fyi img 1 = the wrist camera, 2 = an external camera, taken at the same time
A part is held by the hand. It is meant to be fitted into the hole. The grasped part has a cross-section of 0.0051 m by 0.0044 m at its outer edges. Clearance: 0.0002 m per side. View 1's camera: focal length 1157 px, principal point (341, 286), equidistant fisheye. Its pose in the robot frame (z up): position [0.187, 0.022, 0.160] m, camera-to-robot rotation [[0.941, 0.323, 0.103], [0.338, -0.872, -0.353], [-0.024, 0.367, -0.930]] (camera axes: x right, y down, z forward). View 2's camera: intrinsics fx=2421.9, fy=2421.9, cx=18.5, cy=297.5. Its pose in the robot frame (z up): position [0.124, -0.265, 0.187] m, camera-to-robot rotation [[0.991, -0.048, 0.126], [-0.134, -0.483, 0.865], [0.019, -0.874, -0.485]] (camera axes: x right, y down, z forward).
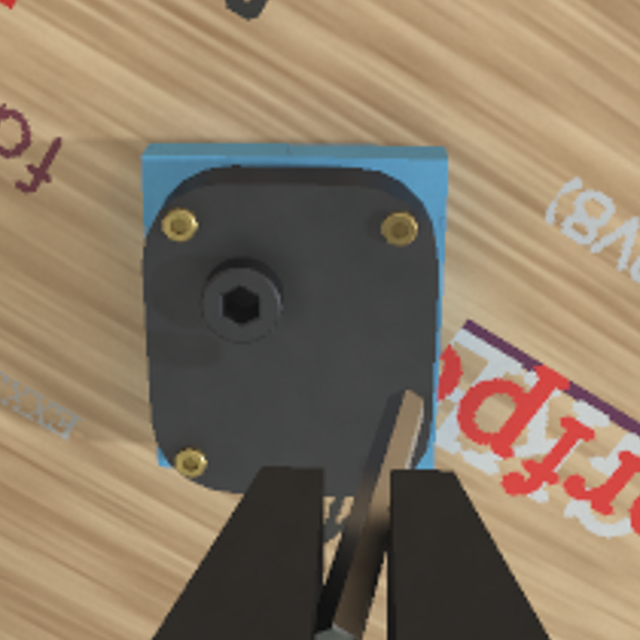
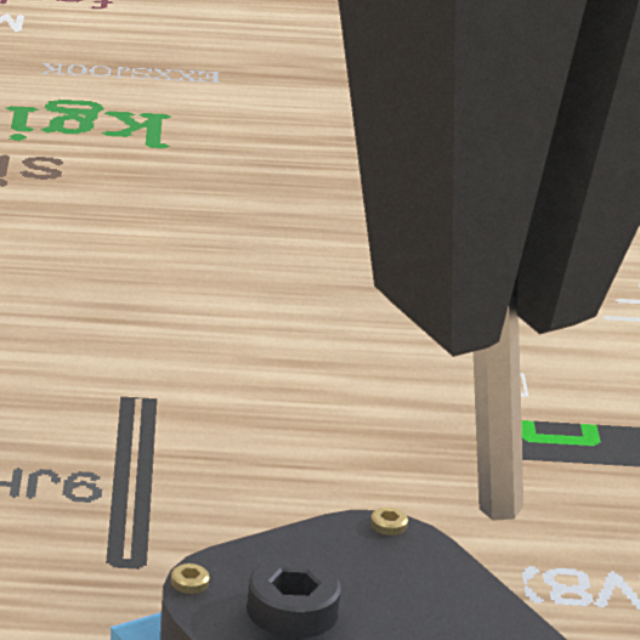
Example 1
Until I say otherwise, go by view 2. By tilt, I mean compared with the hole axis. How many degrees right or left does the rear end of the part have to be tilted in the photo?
8° right.

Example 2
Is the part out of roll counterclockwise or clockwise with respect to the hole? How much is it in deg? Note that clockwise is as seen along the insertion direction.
0°

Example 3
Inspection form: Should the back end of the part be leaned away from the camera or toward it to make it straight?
The back end should be leaned 5° away from the camera.

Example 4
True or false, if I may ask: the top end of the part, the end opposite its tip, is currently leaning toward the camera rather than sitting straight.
True

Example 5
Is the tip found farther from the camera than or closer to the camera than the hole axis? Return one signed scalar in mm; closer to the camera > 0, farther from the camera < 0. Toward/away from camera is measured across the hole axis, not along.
-6

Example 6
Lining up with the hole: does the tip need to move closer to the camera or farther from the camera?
closer

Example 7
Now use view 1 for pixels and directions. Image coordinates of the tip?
(406, 405)

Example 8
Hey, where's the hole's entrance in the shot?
(240, 307)

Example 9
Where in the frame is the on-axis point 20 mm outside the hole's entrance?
(222, 373)

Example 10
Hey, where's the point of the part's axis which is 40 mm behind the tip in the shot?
(350, 586)

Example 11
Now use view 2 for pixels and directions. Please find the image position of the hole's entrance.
(295, 581)

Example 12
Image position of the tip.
(501, 509)

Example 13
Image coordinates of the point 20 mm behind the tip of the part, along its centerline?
(496, 368)

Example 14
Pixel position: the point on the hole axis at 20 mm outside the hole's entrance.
(308, 437)

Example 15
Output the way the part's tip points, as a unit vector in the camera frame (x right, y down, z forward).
[0.13, 0.84, 0.53]

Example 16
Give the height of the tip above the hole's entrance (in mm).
9 mm

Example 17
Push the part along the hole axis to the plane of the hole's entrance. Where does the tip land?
(492, 576)

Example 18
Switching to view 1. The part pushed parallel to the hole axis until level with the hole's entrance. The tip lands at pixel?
(404, 373)
